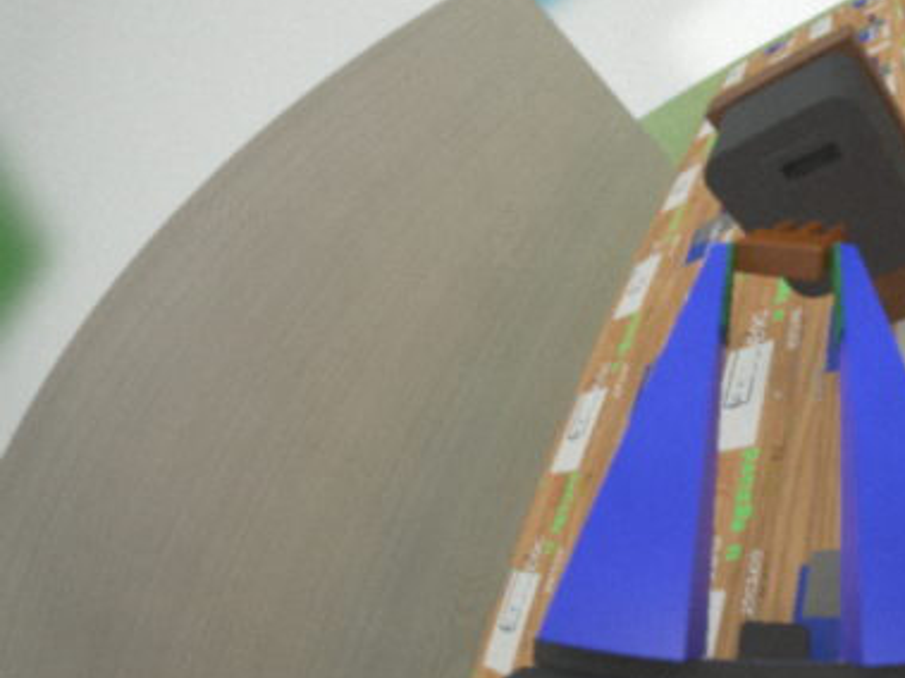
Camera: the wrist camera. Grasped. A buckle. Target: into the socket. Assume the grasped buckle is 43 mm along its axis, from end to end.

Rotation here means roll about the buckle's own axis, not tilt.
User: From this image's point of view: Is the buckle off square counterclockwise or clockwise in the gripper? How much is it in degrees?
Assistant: 1° clockwise

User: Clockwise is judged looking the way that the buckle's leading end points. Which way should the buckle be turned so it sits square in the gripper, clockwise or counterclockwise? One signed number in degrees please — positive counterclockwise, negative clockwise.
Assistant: 1
